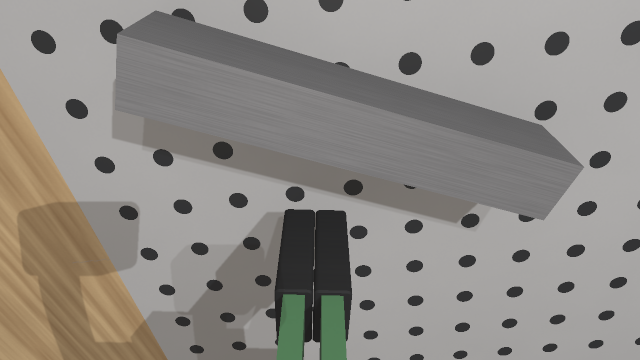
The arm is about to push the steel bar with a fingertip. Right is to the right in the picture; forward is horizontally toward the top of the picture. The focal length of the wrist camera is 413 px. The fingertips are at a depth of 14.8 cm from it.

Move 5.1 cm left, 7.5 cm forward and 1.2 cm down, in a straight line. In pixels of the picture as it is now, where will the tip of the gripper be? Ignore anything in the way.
(134, 3)

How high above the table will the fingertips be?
0.2 cm

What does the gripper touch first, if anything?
The steel bar
